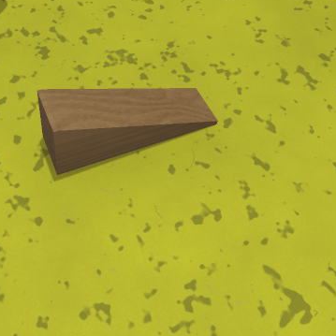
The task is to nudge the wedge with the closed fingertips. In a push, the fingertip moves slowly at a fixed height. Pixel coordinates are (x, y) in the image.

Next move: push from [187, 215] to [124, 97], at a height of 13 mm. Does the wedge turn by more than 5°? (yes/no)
yes
